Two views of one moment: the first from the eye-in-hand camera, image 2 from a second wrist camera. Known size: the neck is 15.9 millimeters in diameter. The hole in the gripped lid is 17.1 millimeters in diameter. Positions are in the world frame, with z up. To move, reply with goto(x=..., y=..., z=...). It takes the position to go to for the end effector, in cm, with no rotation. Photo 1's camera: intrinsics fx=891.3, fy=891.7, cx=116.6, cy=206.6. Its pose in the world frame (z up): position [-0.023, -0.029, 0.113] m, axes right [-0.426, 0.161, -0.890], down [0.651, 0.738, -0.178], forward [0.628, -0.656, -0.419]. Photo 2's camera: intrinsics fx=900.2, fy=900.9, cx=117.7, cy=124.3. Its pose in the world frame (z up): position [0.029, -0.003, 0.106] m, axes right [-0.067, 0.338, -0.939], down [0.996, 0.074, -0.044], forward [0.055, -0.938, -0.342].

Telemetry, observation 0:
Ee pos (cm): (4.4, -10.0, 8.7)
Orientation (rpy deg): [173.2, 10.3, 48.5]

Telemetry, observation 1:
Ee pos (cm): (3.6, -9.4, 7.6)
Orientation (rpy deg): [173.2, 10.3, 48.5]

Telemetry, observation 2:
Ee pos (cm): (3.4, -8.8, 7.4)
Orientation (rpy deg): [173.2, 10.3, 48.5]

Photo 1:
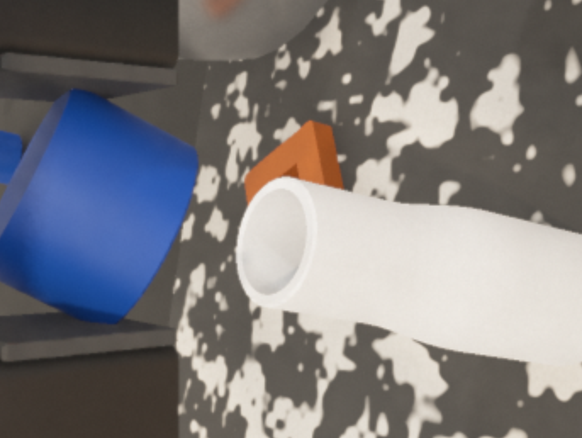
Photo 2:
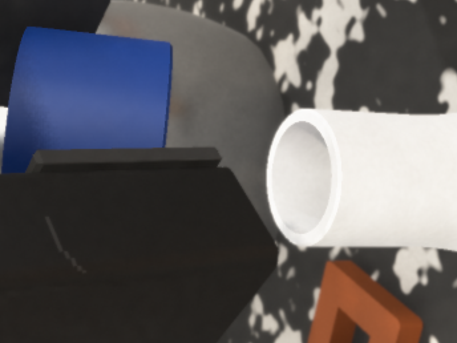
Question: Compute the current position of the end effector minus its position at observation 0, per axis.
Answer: (-1.0, 1.2, -1.3)
